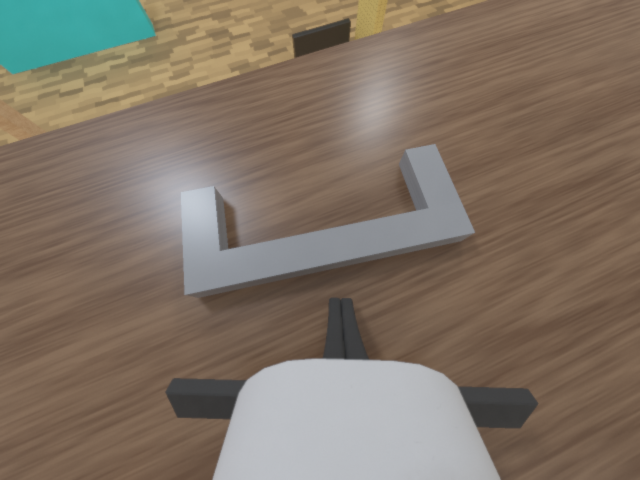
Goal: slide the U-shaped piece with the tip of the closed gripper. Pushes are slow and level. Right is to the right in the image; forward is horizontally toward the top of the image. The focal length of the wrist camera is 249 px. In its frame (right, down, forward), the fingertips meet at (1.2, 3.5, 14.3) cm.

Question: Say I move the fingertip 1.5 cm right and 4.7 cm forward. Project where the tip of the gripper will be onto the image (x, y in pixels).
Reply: (362, 225)

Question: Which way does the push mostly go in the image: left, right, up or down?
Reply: up

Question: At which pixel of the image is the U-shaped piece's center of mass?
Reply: (326, 232)

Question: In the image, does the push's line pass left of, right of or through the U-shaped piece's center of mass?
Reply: Right of it

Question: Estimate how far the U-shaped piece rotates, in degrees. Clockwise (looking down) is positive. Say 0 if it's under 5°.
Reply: -15

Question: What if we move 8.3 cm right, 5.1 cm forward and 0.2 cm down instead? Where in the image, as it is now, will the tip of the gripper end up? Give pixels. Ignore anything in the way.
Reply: (466, 221)

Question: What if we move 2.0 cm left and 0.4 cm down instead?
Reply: (306, 302)
